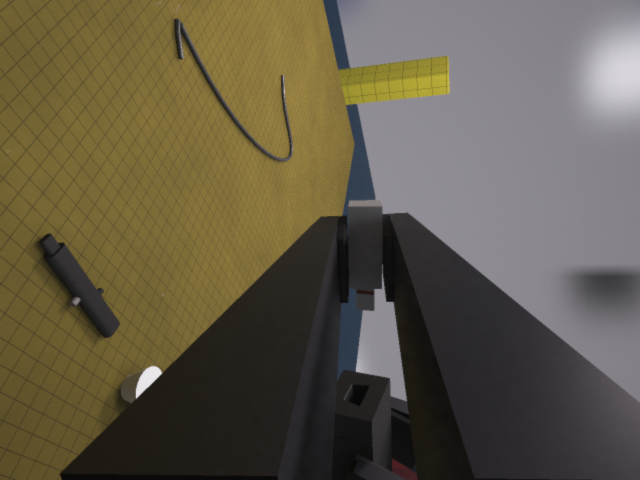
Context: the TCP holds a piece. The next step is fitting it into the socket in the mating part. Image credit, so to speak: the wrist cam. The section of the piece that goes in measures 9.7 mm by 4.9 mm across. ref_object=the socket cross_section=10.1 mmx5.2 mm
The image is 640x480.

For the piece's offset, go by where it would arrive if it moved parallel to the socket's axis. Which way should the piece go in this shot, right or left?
It should go left.

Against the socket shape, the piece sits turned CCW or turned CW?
CCW

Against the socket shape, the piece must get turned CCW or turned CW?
CW

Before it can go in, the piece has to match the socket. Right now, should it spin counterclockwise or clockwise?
clockwise

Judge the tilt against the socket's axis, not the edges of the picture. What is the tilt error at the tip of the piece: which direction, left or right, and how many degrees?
Left, 2°

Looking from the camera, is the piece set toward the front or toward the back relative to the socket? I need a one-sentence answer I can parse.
It is set toward the back.

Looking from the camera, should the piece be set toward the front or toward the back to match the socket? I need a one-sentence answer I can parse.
It should be set toward the front.

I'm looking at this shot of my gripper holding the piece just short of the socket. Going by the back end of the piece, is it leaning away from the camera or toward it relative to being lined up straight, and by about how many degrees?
Away from the camera, 8°

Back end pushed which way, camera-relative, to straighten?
Toward the camera.
